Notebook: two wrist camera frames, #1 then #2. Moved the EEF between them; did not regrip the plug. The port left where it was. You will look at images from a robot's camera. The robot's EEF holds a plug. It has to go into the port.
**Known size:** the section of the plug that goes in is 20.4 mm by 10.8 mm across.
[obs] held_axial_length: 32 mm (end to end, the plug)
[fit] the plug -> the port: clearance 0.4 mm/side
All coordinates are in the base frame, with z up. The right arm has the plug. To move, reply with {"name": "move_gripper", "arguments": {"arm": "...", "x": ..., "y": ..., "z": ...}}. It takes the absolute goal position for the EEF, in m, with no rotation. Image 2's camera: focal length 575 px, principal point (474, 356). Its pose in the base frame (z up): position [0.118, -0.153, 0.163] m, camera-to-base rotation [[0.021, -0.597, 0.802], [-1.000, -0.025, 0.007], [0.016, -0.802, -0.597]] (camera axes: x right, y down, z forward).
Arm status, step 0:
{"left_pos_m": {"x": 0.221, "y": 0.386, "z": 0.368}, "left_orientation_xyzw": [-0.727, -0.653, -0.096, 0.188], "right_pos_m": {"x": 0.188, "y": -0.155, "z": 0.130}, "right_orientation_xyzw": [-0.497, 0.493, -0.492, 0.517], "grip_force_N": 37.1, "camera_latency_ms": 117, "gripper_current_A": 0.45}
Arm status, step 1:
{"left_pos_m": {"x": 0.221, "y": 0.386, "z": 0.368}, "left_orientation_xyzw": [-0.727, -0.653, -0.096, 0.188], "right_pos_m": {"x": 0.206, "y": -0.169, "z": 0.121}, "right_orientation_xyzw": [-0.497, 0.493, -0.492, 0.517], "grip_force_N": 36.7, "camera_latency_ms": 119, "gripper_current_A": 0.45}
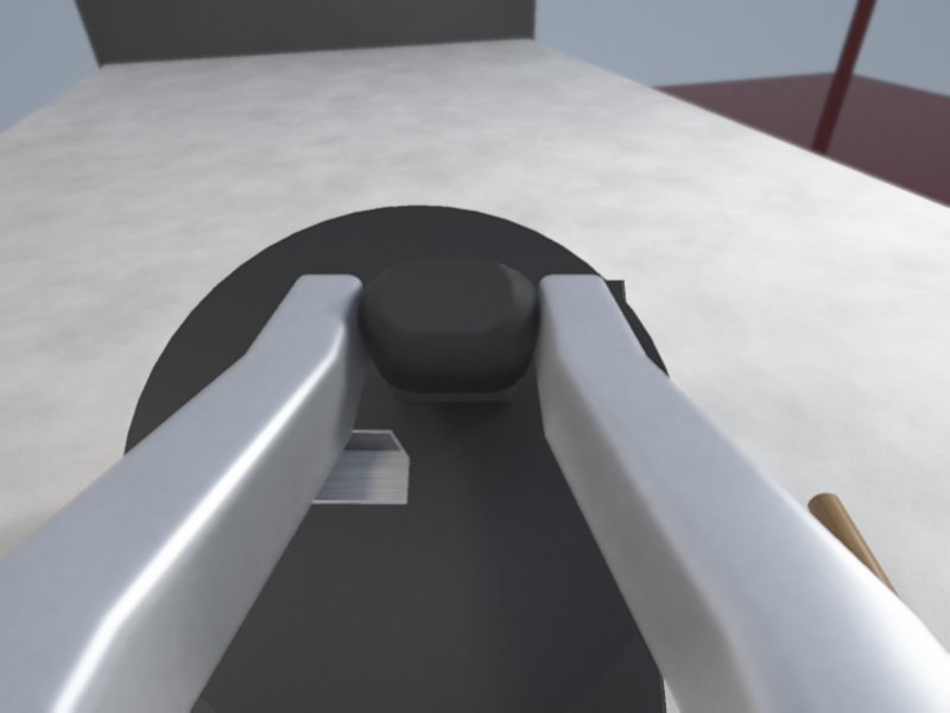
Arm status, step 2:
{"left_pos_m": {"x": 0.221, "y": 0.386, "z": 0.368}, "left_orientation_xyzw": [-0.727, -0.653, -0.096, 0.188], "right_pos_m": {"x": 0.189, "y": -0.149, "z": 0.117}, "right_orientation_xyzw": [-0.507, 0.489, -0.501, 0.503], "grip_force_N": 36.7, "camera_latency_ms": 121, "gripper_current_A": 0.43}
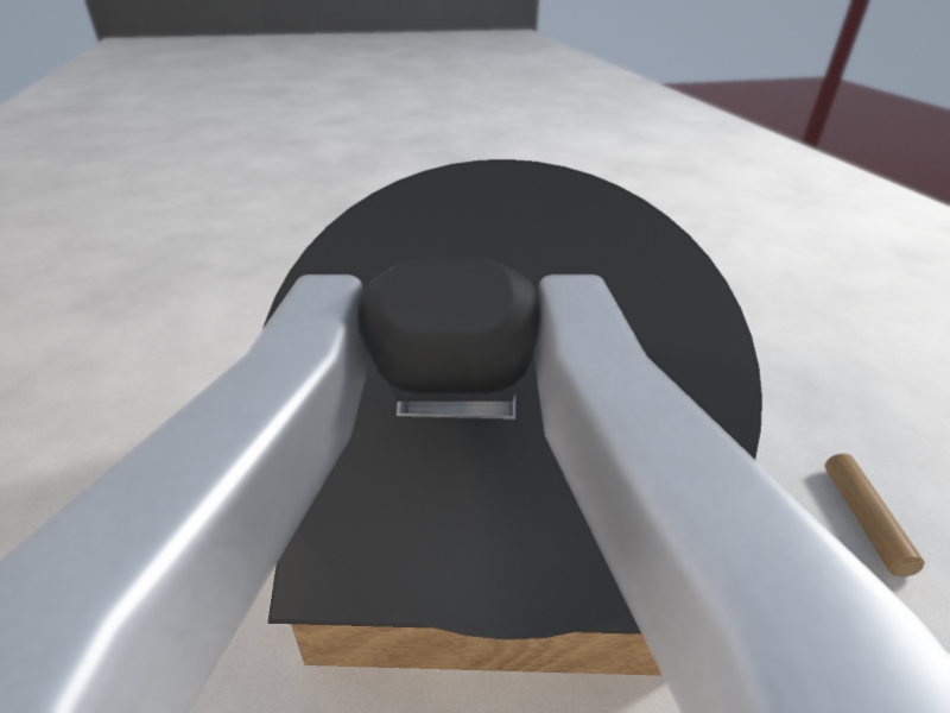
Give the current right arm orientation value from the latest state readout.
[-0.507, 0.489, -0.501, 0.503]
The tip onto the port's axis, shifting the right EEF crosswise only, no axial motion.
{"name": "move_gripper", "arguments": {"arm": "right", "x": 0.189, "y": -0.149, "z": 0.117}}
